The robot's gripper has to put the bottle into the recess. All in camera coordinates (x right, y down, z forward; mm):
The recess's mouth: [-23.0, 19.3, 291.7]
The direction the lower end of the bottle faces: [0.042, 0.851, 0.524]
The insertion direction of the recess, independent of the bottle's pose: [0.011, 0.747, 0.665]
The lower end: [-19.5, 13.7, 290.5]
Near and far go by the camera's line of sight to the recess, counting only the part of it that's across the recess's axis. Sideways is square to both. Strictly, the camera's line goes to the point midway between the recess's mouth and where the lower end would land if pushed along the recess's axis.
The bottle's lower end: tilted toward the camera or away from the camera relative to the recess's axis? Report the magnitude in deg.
Toward, 10 deg
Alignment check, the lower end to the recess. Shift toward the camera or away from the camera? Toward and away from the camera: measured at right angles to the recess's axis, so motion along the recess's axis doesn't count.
Toward
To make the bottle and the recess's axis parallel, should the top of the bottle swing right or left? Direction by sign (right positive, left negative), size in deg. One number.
1
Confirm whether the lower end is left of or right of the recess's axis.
Right
